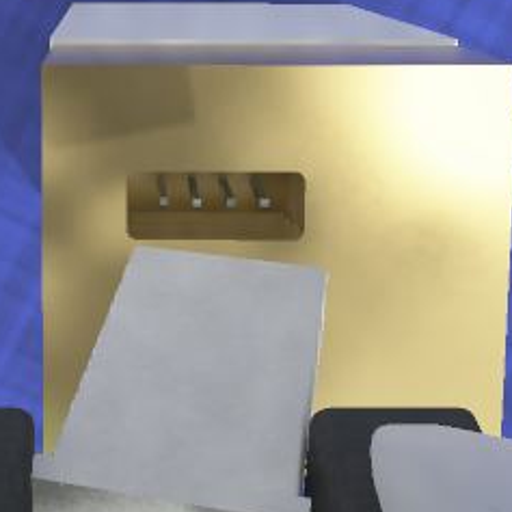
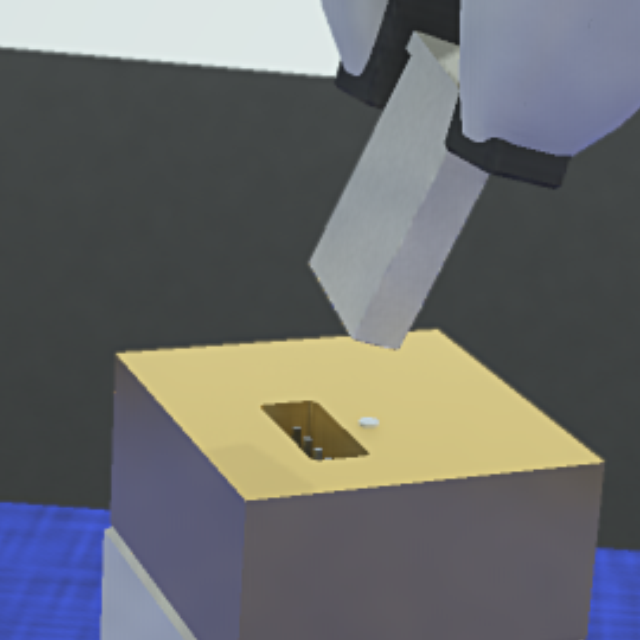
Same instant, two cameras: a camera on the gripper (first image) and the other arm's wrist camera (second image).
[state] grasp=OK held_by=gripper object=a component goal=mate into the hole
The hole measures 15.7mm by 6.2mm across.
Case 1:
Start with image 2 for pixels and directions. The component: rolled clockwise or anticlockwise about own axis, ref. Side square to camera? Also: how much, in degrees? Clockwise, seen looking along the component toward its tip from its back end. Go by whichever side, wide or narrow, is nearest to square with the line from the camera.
29.5 degrees anticlockwise
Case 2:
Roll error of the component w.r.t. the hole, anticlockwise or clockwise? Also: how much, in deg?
1.4 degrees clockwise
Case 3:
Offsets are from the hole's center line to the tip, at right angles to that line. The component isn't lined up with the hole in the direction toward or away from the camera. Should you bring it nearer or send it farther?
Nearer
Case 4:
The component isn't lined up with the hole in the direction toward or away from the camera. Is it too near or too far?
Too far
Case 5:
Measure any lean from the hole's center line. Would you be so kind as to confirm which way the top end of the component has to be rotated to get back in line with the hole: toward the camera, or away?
Away
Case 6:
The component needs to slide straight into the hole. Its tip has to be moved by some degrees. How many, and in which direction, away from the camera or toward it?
5.5 degrees, toward the camera.
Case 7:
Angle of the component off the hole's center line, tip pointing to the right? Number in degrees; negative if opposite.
-21.2
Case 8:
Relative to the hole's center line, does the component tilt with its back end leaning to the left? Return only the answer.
no
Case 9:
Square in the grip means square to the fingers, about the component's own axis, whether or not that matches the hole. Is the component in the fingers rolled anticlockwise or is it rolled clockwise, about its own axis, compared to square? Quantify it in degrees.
1.1 degrees anticlockwise
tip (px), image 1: (228, 284)
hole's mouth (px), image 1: (215, 206)
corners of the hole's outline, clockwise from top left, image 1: (126, 171), (305, 172), (303, 240), (126, 239)
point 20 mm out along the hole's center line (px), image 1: (237, 269)
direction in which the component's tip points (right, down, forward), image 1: [0.24, -0.42, 0.87]
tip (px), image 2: (352, 307)
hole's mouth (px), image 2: (313, 429)
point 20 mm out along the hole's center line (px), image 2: (325, 238)
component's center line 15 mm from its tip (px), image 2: (417, 178)
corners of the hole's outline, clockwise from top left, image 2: (257, 405), (314, 400), (372, 455), (312, 461)
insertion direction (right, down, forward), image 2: [-0.10, 0.95, 0.30]
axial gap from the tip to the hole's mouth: 13 mm
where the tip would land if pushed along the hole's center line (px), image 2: (344, 426)
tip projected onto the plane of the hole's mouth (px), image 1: (215, 242)
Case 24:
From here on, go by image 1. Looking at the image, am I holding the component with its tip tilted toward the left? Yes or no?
No
